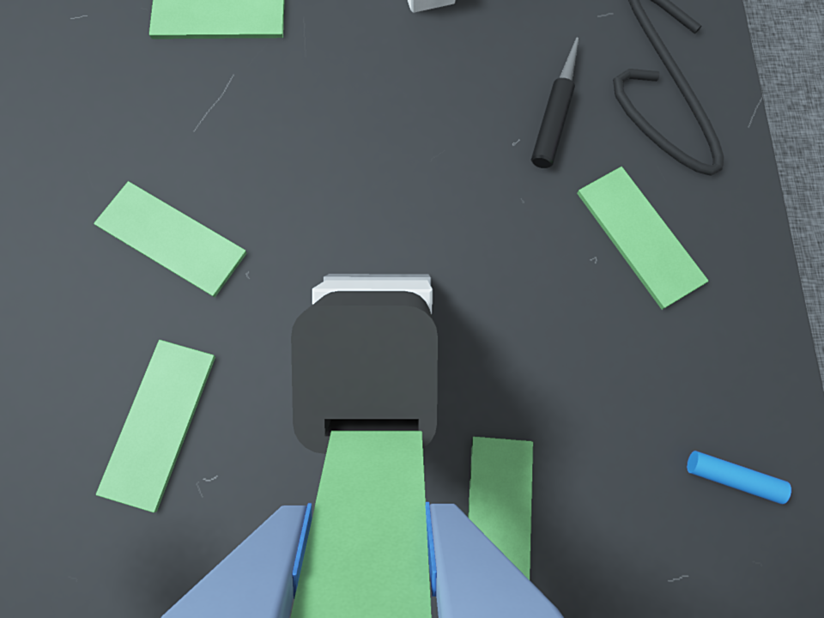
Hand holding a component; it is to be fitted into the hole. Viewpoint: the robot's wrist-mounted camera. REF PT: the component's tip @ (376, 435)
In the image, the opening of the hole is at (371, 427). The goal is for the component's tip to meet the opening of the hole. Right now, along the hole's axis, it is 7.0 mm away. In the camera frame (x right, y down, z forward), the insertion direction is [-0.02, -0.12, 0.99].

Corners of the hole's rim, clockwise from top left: (324, 418), (419, 418), (418, 436), (324, 436)
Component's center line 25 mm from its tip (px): (372, 487)
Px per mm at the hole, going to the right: 3.3
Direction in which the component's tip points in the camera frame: [-0.01, -0.32, 0.95]
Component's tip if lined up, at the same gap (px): (370, 435)
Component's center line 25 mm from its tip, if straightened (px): (372, 468)
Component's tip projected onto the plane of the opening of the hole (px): (377, 428)
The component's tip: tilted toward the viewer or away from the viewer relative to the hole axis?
Toward
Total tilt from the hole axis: 12°
